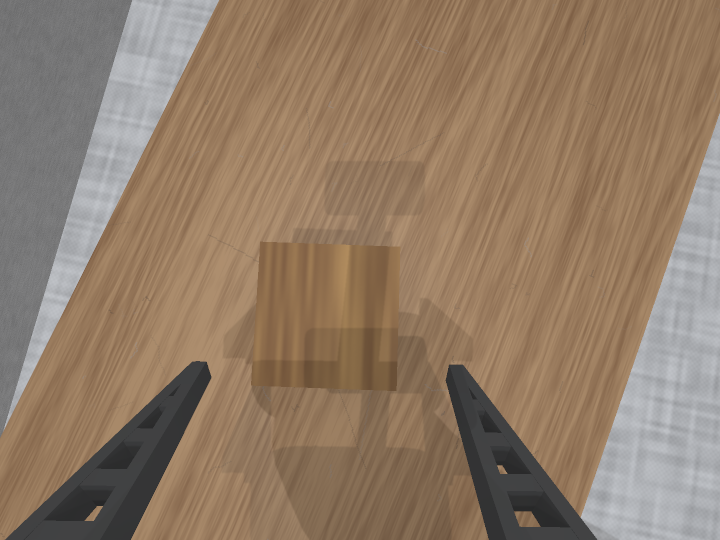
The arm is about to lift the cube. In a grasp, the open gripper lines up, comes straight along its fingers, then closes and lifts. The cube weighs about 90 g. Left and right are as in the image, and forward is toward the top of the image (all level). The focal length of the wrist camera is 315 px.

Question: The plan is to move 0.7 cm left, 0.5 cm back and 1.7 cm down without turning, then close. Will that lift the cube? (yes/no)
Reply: yes

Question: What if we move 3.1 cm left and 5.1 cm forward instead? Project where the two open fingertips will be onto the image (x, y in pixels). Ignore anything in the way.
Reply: [122, 213] and [350, 216]

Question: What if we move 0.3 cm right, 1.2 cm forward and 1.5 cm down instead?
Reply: [238, 326] and [443, 328]

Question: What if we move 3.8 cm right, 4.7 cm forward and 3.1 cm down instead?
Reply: [334, 242] and [511, 244]

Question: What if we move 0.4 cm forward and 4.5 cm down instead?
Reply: [255, 338] and [420, 340]
